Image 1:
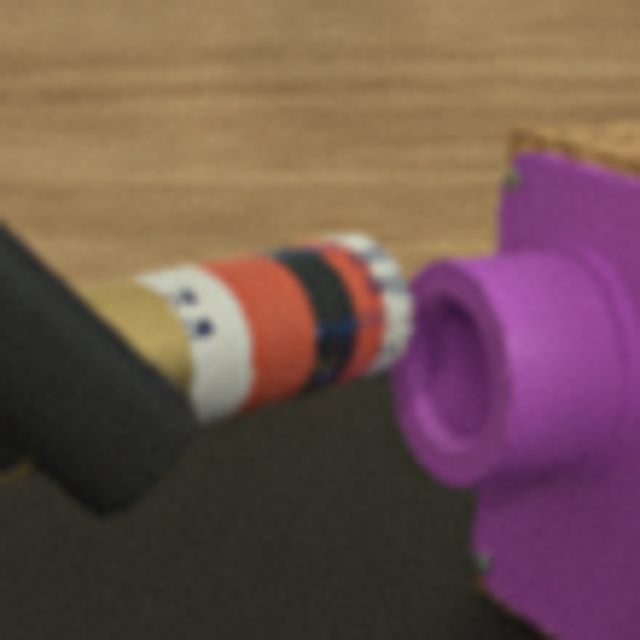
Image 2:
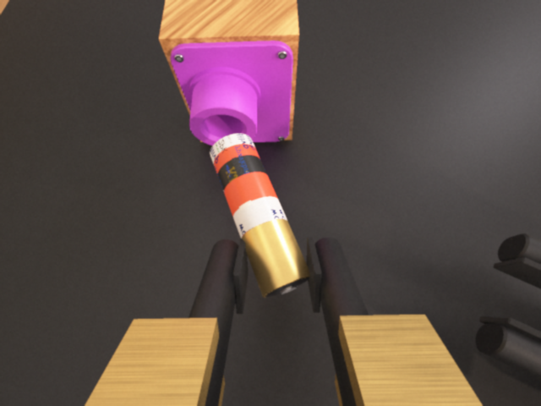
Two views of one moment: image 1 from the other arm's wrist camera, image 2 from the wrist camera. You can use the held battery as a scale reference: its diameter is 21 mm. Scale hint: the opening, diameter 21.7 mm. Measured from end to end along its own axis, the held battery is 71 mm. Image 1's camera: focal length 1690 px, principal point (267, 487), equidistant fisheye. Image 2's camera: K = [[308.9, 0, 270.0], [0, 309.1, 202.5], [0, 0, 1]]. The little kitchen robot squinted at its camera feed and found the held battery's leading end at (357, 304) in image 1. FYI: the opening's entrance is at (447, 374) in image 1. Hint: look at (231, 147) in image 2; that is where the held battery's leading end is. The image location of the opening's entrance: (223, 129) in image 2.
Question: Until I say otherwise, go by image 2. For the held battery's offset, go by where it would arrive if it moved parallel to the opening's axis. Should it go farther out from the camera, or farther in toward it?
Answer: Farther out from the camera, 15.8 mm.
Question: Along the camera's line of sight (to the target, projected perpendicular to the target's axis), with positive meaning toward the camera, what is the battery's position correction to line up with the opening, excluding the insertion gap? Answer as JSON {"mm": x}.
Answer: {"mm": -15.8}
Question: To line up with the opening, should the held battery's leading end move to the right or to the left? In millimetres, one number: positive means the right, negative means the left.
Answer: -4.2
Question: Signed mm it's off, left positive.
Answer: -4.2 mm
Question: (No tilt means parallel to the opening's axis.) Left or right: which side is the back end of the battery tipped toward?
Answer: Right
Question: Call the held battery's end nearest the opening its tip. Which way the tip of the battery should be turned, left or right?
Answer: It should be turned to the right.
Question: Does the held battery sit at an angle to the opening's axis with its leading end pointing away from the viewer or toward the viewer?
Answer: away
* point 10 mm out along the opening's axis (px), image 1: (394, 380)
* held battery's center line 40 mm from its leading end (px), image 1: (163, 352)
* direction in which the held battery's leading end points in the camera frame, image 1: [0.68, -0.23, 0.70]
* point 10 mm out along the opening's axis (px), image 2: (222, 145)
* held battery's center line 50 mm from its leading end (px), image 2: (269, 241)
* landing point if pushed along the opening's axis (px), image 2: (232, 111)
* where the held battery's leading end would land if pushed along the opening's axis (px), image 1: (477, 294)
